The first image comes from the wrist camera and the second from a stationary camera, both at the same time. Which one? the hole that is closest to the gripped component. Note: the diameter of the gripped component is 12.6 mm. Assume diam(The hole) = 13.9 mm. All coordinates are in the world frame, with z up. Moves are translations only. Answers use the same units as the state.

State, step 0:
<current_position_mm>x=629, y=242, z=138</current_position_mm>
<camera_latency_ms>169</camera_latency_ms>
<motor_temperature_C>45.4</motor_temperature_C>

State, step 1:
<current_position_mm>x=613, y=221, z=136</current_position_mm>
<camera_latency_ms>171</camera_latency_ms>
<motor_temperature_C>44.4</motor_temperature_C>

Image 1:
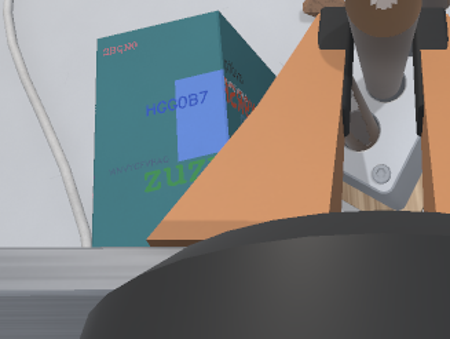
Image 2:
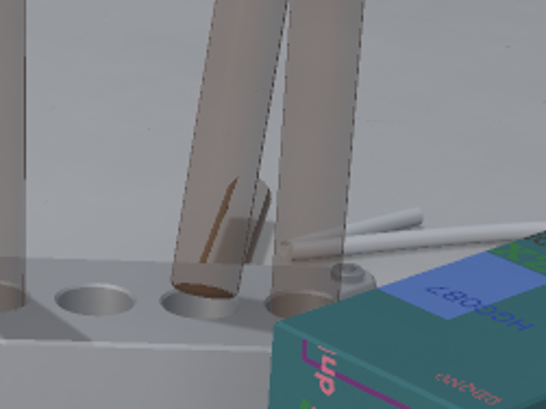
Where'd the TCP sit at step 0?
x=629, y=242, z=138

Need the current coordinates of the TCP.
x=613, y=221, z=136
